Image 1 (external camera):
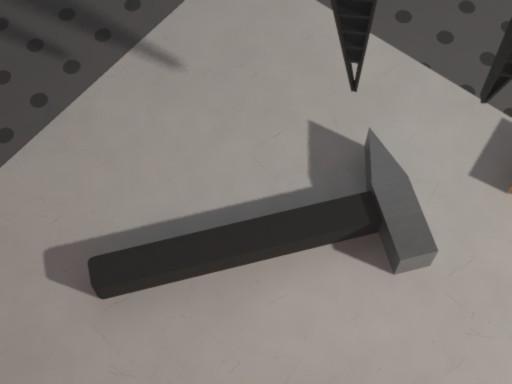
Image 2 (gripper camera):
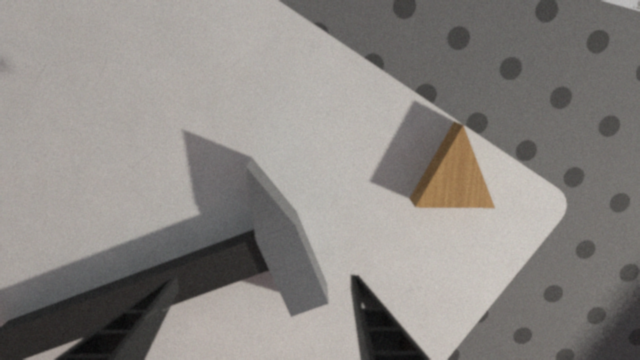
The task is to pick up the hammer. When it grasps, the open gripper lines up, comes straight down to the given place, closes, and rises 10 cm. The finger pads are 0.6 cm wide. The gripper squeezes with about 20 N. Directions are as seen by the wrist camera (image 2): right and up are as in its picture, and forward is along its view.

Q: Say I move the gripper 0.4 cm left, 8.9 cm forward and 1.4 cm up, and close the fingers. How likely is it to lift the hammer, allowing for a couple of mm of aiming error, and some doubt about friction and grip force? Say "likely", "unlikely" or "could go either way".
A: likely

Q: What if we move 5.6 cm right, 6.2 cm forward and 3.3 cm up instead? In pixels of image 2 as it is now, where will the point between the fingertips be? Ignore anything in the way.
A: (383, 194)

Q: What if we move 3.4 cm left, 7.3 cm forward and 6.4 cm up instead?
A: (219, 137)

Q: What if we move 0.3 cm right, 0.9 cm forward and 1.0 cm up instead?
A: (275, 253)

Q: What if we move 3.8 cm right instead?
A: (359, 282)

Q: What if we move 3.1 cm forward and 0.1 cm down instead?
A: (272, 268)
